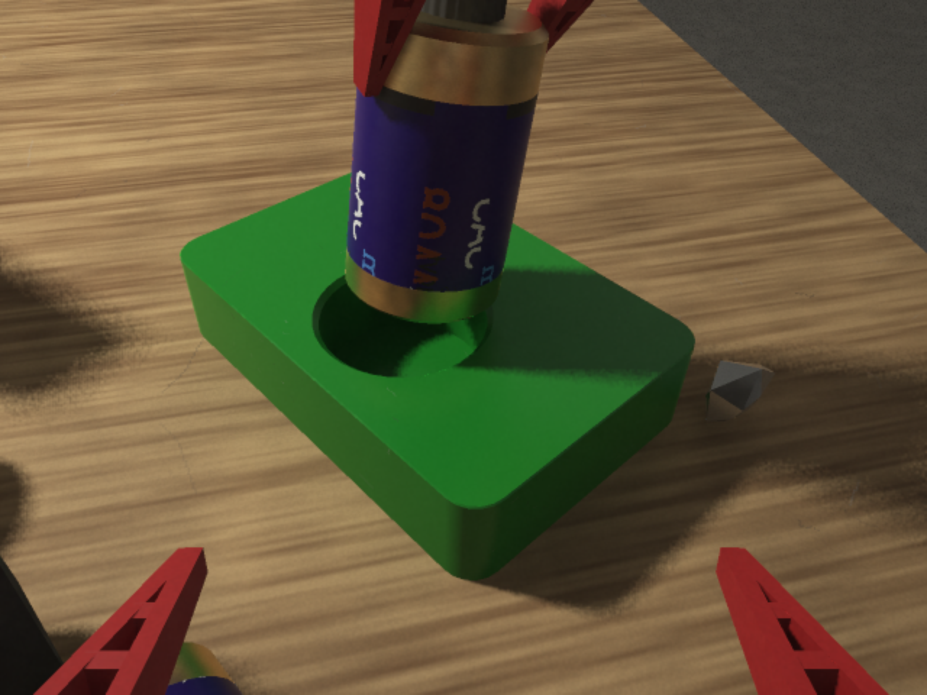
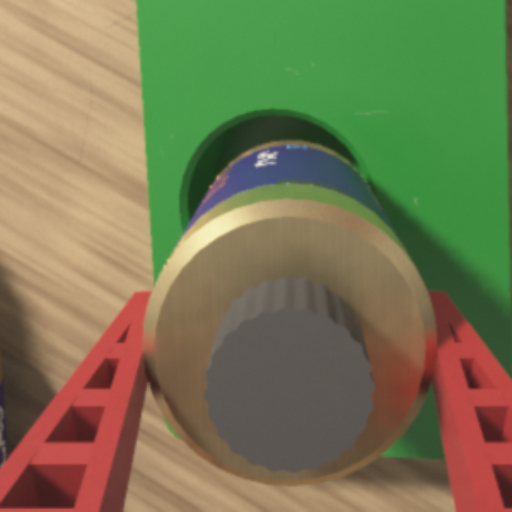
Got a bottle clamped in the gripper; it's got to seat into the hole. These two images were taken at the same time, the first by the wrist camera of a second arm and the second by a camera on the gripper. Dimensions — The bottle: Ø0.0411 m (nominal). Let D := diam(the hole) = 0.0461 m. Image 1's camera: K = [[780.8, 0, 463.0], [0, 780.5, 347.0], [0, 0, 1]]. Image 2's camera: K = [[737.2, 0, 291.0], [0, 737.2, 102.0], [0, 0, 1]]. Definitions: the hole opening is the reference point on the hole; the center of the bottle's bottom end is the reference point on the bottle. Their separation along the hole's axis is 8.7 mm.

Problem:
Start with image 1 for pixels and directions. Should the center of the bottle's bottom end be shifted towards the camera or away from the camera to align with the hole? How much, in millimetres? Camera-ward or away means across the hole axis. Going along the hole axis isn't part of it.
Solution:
towards, 2 mm
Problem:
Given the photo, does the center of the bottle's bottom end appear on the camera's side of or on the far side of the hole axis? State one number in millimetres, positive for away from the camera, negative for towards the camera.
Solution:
2
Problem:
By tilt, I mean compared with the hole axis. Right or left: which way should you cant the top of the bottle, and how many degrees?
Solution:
Left, 7 degrees
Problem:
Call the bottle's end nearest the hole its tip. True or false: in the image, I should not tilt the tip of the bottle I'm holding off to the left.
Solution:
True
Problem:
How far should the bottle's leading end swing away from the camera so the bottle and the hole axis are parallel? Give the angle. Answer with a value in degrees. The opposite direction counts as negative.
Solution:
7
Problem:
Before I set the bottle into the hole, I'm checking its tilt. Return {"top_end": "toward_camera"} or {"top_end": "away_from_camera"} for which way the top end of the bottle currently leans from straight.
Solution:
{"top_end": "away_from_camera"}
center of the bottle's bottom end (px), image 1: (421, 284)
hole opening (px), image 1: (403, 313)
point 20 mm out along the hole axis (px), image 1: (401, 254)
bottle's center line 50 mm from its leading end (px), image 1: (446, 99)
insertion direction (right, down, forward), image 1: [-0.02, 0.73, 0.68]
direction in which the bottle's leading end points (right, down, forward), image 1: [-0.14, 0.81, 0.57]
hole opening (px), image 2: (276, 209)
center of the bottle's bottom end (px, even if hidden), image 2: (290, 227)
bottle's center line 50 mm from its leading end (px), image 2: (290, 301)
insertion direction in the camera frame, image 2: [0.18, -0.09, 0.98]
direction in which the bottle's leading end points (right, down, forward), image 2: [0.00, -0.07, 1.00]
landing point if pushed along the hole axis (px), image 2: (296, 218)
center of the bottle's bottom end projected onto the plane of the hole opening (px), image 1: (422, 309)
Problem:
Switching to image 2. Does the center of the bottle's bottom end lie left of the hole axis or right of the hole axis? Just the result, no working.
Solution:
right
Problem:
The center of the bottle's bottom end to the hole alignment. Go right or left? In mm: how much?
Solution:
left, 5 mm
